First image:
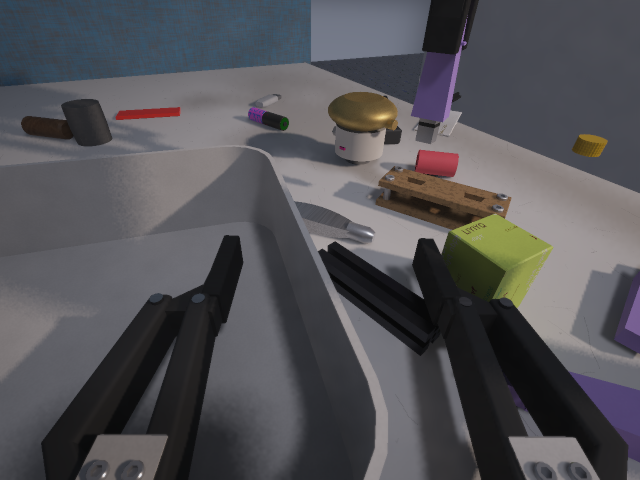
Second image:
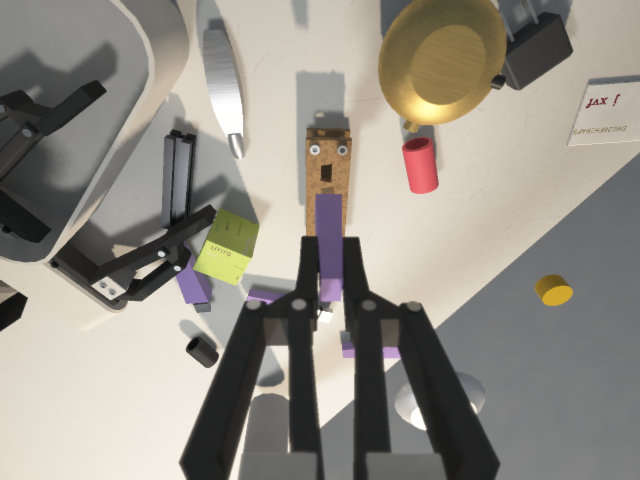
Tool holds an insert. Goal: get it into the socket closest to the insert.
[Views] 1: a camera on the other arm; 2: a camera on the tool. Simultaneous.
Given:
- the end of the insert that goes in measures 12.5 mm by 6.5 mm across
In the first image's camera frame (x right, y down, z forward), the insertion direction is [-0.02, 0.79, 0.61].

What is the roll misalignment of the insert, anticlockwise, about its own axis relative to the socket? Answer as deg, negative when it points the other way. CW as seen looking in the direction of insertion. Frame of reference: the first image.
0
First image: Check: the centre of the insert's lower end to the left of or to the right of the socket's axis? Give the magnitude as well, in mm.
0 mm
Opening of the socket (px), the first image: (415, 181)
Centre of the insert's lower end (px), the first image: (424, 141)
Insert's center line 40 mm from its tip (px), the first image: (439, 70)
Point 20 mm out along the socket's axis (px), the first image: (421, 153)
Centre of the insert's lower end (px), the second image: (327, 195)
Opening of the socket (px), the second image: (326, 173)
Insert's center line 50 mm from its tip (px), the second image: (329, 251)
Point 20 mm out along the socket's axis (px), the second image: (327, 188)
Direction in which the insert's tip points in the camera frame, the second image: [0.00, -0.59, 0.81]
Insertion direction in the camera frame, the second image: [0.00, -0.59, 0.81]
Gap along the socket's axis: 28 mm
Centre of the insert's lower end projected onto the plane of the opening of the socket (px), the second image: (326, 173)
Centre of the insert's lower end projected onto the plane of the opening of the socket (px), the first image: (415, 181)
